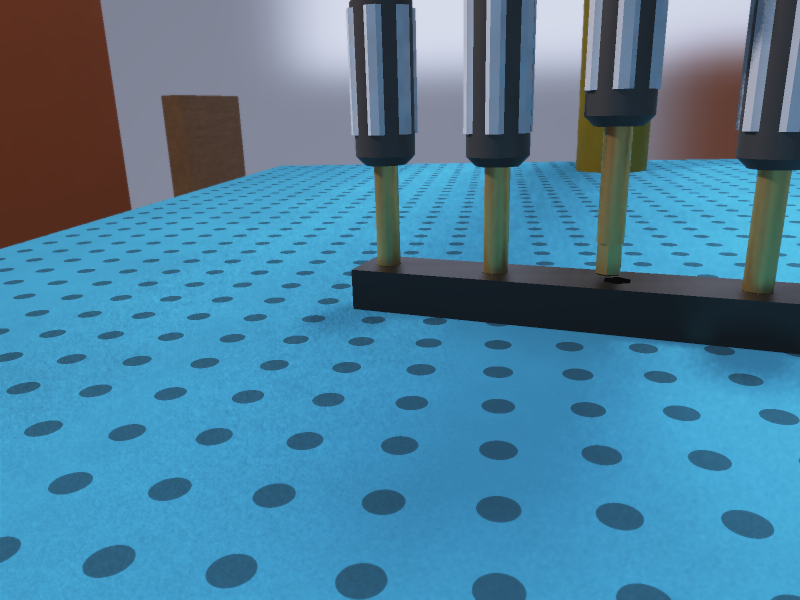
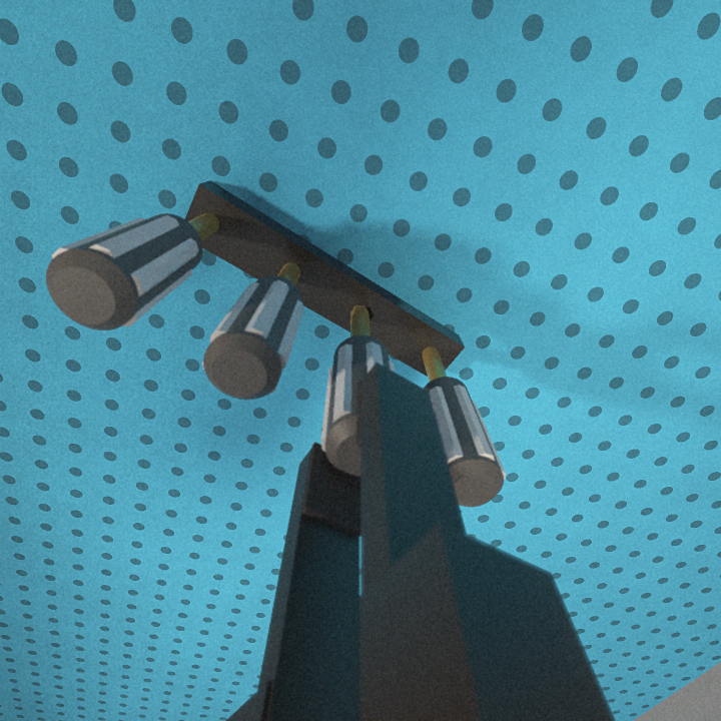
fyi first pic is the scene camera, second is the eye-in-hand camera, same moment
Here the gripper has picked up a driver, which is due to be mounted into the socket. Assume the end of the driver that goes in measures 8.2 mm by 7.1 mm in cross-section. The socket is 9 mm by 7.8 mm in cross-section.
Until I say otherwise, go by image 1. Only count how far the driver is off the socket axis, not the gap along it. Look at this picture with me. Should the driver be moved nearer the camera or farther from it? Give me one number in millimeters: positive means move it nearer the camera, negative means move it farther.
+1 mm
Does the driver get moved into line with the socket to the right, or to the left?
right
